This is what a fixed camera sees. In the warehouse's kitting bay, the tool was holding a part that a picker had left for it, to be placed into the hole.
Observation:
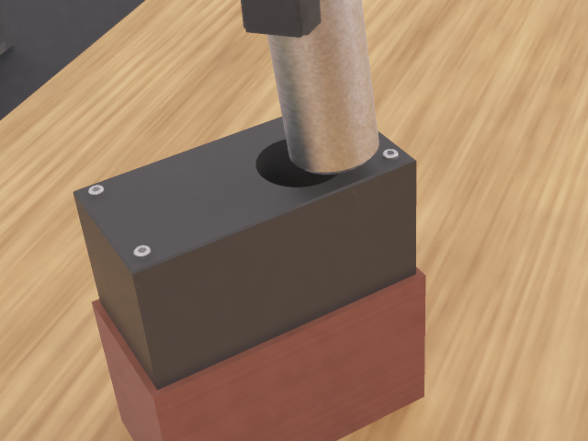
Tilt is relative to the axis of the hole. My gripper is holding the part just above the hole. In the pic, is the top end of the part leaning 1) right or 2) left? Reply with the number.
2
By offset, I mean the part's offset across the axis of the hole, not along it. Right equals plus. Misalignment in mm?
10.0 mm
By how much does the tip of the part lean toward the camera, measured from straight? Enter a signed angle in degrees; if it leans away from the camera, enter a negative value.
2°
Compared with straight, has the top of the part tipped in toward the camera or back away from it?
It has tipped 2 degrees back away from the camera.
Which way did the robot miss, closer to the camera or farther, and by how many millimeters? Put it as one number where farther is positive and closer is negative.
-4.5 mm
